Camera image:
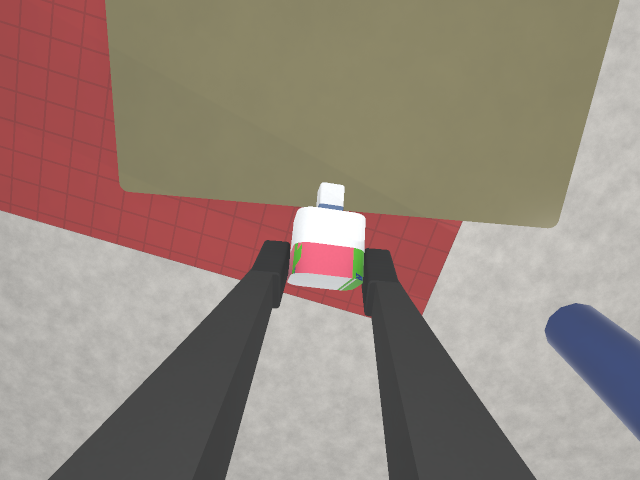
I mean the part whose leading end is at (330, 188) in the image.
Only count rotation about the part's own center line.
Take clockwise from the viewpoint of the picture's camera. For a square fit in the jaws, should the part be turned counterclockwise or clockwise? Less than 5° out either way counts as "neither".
counterclockwise
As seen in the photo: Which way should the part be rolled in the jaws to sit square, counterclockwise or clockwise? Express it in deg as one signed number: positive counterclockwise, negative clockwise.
+9.9
